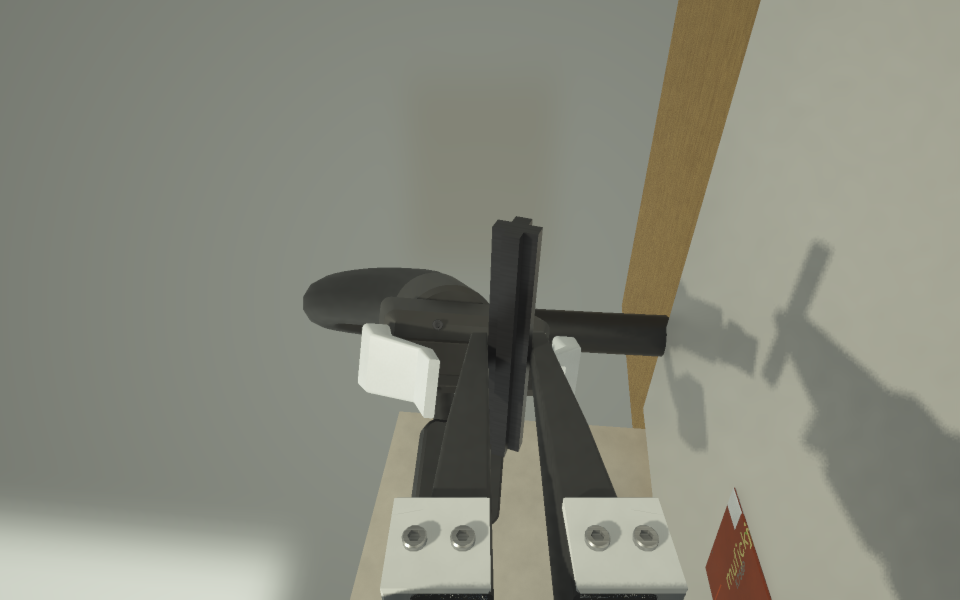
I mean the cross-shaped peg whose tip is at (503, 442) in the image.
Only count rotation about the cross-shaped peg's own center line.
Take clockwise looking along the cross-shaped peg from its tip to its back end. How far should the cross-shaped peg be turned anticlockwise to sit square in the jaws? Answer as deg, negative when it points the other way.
-20
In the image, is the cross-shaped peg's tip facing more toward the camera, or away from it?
away
